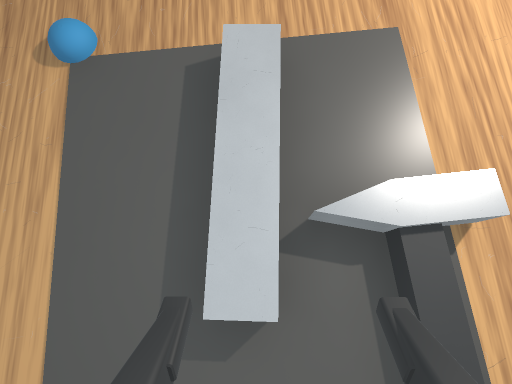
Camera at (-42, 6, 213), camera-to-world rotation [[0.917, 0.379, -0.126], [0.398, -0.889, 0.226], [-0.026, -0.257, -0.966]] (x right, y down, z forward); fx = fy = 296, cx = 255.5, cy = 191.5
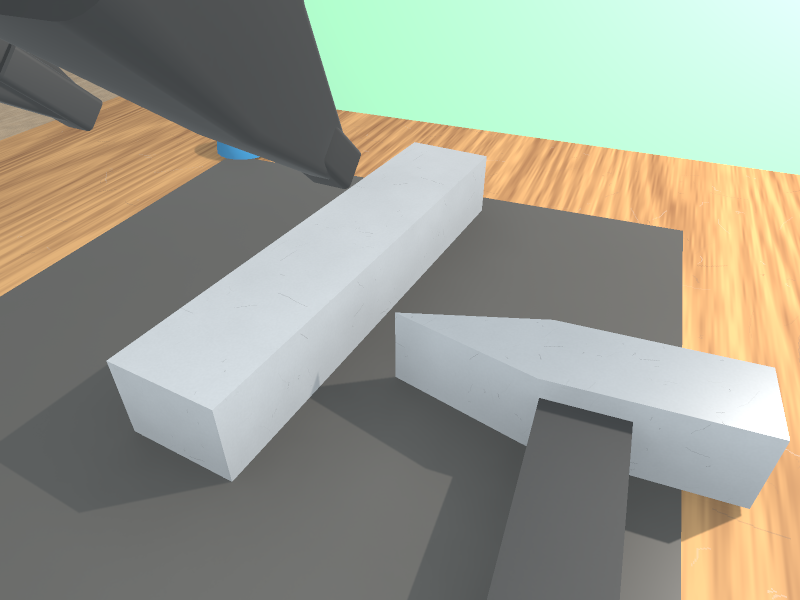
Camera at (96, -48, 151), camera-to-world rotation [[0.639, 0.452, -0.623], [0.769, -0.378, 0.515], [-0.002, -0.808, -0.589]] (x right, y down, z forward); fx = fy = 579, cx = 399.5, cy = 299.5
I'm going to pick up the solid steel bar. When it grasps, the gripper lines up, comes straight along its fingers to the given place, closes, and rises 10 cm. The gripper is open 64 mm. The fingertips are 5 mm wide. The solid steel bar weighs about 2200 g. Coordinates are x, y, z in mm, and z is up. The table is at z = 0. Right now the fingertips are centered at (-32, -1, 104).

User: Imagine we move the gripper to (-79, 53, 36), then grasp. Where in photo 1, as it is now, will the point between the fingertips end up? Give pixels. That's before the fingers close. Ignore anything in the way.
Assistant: (240, 175)

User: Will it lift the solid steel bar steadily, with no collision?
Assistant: No.

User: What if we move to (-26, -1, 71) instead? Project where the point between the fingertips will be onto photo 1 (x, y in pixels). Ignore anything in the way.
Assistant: (290, 301)

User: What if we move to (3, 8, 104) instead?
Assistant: (389, 321)

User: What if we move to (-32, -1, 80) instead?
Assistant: (280, 298)

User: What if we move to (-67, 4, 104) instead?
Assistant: (201, 247)

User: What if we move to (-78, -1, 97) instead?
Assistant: (170, 250)

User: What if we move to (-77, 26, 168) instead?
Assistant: (124, 83)

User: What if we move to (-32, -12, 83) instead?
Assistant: (270, 323)
